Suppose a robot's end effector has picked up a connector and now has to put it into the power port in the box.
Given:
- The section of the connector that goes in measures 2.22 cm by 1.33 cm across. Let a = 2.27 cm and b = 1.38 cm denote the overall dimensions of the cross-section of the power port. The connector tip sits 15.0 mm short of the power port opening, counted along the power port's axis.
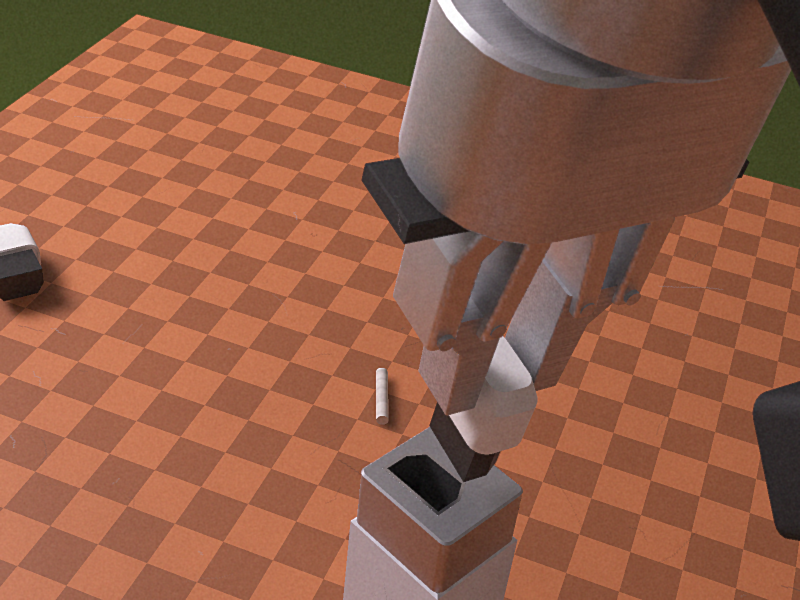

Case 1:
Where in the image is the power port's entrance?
(428, 479)
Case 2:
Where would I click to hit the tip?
(464, 448)
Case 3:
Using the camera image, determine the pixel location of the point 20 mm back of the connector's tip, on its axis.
(480, 406)
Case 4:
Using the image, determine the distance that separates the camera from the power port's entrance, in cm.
36.5 cm
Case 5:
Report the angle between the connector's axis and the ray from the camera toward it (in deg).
40
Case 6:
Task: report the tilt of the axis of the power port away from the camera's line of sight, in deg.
43
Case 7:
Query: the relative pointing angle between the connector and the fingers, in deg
0
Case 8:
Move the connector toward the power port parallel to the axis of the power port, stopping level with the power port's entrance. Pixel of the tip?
(458, 482)
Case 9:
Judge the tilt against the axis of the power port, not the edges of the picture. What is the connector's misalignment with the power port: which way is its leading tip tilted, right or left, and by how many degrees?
Left, 7 degrees
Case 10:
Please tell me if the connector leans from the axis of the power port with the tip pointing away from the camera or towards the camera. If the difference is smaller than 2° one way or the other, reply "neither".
away
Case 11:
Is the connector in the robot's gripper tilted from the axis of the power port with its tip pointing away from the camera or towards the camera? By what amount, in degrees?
5° away
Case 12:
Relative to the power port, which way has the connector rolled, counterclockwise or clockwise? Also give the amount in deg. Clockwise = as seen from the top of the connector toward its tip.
16° clockwise
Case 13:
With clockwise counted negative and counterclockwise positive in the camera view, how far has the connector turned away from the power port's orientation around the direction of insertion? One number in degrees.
-16°
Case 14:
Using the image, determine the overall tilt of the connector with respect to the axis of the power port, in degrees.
8
